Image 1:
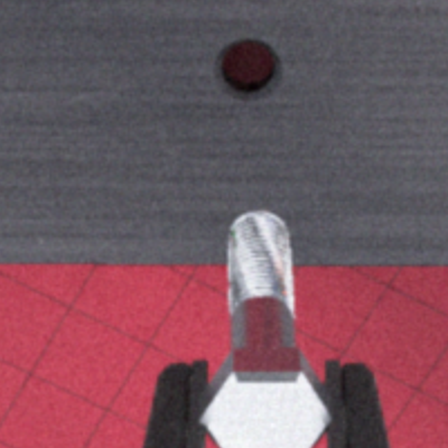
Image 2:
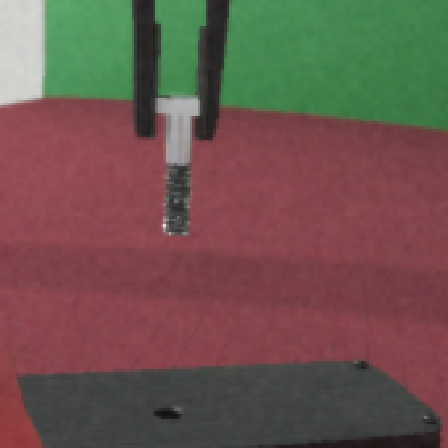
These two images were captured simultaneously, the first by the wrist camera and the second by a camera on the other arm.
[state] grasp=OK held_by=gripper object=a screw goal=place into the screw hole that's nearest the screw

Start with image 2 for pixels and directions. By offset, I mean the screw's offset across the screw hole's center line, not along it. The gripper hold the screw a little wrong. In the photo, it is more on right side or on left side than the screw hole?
Left side

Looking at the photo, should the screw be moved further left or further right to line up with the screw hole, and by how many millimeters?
Further right, 1.0 mm

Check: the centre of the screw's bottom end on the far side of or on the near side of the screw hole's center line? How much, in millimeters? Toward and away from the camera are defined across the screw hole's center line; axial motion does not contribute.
near side, 0.3 mm

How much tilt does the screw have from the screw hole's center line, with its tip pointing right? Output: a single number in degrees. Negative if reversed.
1
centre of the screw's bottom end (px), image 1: (258, 236)
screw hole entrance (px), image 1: (248, 70)
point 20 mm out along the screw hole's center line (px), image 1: (248, 135)
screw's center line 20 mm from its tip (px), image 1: (263, 348)
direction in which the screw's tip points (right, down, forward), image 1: [-0.02, -0.35, 0.94]
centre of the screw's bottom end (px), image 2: (176, 233)
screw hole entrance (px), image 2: (167, 411)
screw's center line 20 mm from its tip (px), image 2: (179, 145)
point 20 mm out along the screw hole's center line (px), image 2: (174, 333)
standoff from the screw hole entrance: 44.1 mm
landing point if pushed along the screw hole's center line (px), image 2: (163, 412)
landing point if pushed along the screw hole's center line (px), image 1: (256, 70)
